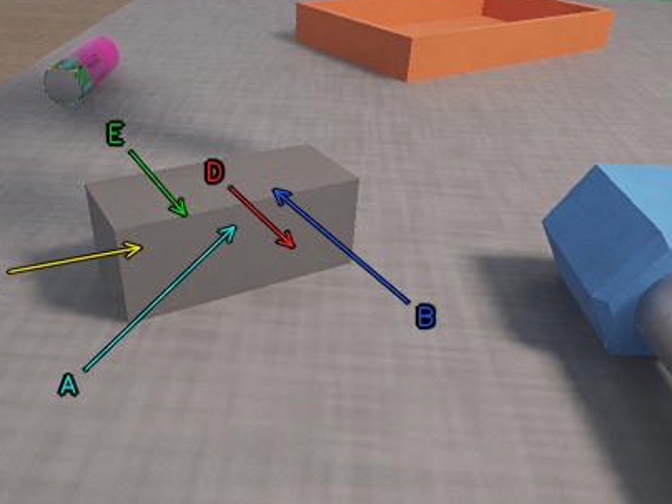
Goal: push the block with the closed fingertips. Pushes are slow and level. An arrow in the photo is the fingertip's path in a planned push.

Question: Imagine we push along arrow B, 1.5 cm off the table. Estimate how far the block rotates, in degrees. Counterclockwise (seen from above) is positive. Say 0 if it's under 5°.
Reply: 46
